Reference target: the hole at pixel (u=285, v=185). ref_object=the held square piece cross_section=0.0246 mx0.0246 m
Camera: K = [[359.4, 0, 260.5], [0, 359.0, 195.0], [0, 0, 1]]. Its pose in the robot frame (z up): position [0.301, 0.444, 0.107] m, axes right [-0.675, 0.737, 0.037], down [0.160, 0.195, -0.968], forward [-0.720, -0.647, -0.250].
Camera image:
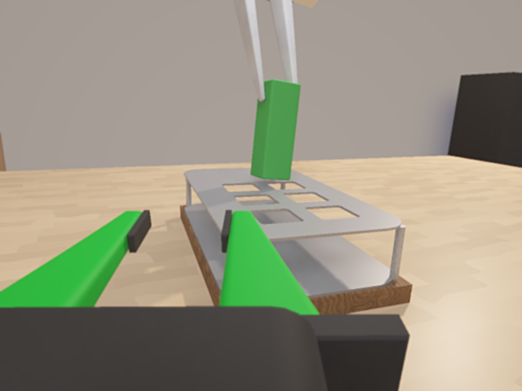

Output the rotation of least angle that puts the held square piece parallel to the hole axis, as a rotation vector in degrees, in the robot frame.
[-1, 7, 0]
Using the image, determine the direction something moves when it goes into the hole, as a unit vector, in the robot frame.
[0.00, 0.00, -1.00]
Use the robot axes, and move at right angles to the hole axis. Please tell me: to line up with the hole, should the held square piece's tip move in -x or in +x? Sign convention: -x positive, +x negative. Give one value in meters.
+0.0041
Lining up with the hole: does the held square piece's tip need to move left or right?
Right
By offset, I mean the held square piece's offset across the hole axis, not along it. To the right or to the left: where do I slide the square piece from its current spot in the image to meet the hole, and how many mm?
To the right, 12.6 mm
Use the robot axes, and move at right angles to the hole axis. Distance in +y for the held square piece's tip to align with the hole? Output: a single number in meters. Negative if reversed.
+0.0130
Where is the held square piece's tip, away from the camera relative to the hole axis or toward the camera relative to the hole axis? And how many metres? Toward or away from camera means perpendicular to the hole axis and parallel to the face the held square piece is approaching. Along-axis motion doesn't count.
Can't tell exactly from this view: somewhere between 0.0060 m toward and 0.0090 m away. A closer look or another angle would help.
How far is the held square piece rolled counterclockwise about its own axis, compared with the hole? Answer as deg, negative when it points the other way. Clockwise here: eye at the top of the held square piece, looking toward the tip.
+6
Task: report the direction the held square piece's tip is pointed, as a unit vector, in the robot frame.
[0.12, 0.02, -0.99]
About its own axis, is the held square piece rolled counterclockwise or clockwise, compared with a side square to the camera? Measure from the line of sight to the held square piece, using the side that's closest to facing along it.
Counterclockwise
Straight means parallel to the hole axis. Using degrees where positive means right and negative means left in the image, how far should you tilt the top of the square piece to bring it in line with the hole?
-3°
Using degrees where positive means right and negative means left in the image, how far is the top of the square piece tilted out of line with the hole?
3°
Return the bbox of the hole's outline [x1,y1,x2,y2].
[265, 181, 307, 189]
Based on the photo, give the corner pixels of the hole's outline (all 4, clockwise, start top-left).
[265, 182], [293, 181], [307, 188], [276, 189]
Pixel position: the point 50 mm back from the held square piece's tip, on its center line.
[276, 113]
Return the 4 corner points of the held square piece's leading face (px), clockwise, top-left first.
[250, 175], [275, 176], [289, 180], [262, 179]
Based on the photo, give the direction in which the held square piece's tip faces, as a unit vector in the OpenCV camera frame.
[-0.10, 0.98, 0.15]
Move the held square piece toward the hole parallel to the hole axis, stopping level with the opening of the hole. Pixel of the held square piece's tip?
[269, 183]
